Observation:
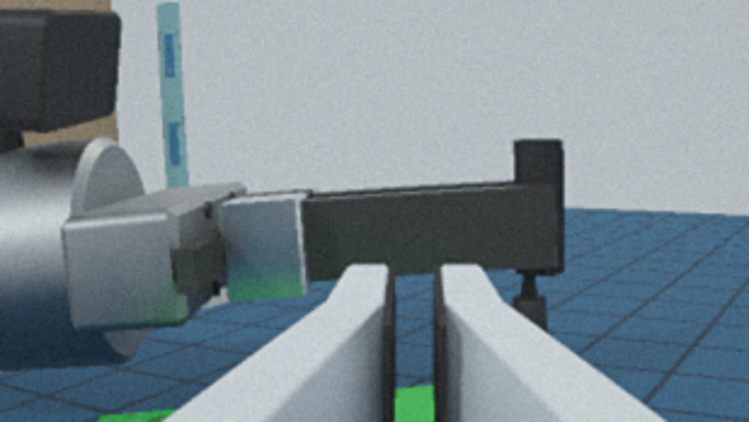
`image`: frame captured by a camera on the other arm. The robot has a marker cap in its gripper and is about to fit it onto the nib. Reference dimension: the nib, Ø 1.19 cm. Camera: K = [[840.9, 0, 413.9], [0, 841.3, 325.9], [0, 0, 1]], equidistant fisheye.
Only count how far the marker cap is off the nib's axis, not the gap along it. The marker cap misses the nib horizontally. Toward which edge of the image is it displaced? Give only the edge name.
right

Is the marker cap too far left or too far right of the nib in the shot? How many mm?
Right, 3 mm

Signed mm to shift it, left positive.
3 mm
